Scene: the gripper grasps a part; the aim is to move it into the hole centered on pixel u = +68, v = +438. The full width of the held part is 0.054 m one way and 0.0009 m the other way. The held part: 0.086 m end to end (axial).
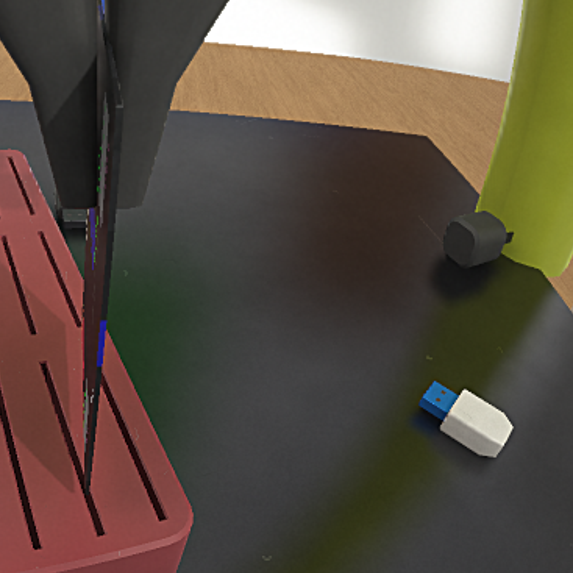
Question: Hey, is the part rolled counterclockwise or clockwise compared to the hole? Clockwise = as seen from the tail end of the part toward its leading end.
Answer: clockwise
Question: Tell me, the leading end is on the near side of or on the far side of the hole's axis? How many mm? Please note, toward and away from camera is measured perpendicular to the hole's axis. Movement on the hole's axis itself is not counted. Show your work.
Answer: Leading end at (85, 397), hole at (68, 438)
Gap along the axis ≈ 6.8 mm
Pushed straight in, it lands at (84, 415)
Its miss has a component of 23.5 px to the far side
Scale that way ≈ 3.13 px/mm
Offset = 23.5 / 3.13 = 7.5 mm
So: 7.5 mm to the far side
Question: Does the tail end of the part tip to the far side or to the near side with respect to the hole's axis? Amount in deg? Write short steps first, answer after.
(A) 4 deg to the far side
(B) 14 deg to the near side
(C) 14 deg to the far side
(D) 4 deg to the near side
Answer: If it were straight, the part would be seen about 42° from end-on
It's seen about 38° from end-on
Its tail end leans 42 - 38 = 4° to the near side, so its leading end points to the far side
So: D
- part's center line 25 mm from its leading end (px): (90, 324)
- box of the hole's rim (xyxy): [40, 363, 104, 532]
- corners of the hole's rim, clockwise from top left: (40, 364), (46, 363), (104, 530), (96, 532)
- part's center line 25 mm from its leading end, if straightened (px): (87, 318)
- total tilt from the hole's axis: 4 deg
